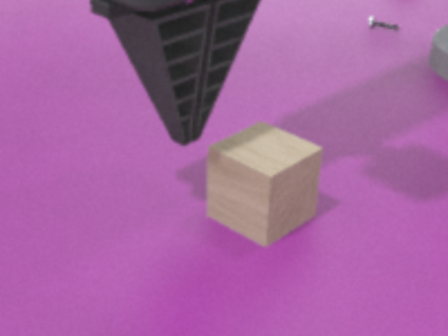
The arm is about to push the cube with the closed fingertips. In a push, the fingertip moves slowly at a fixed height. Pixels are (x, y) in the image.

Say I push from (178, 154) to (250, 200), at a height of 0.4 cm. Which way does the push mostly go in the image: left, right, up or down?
right

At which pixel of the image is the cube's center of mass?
(263, 182)

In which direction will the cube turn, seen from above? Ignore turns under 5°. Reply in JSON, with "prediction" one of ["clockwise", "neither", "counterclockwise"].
{"prediction": "neither"}
